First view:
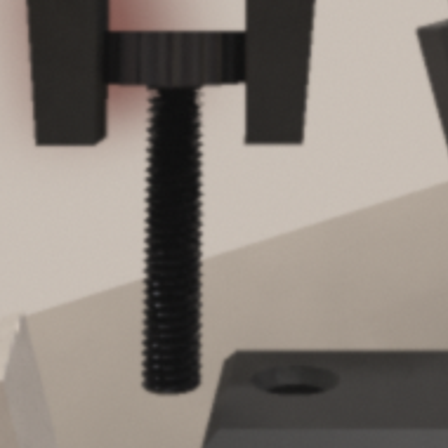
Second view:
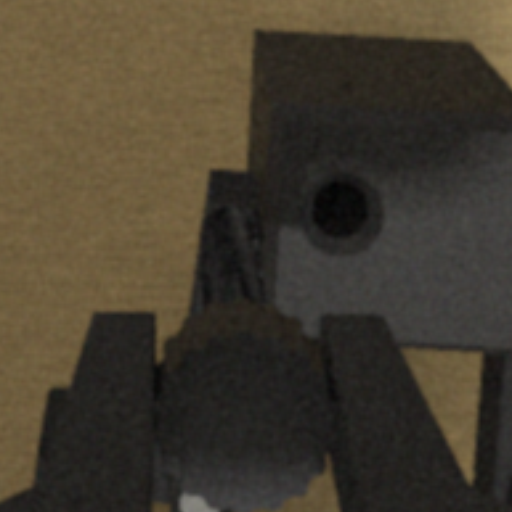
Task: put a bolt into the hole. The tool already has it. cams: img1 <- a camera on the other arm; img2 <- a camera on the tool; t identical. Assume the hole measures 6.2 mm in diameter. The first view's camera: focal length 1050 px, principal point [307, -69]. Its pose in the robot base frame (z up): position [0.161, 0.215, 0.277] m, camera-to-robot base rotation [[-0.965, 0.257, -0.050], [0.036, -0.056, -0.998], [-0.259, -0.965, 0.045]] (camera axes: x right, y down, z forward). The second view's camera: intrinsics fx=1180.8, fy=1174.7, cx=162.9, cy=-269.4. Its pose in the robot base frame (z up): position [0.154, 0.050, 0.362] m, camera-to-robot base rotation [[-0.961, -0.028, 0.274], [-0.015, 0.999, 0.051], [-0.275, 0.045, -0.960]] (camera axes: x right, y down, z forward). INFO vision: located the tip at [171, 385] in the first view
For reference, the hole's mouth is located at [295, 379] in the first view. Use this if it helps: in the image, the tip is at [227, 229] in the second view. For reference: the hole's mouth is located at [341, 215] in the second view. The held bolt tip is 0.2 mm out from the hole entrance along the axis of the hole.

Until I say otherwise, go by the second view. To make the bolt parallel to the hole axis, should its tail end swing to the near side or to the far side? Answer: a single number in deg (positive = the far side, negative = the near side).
0
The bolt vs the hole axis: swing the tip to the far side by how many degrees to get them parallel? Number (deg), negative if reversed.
0
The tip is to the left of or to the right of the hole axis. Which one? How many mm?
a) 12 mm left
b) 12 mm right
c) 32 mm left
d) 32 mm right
a
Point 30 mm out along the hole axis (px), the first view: [295, 77]
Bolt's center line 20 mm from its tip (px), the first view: [174, 177]
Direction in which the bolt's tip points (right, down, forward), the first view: [0.00, 1.00, -0.10]
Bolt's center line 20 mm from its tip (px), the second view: [236, 326]
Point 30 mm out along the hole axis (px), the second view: [392, 370]
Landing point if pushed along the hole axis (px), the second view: [227, 228]
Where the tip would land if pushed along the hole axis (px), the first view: [171, 387]
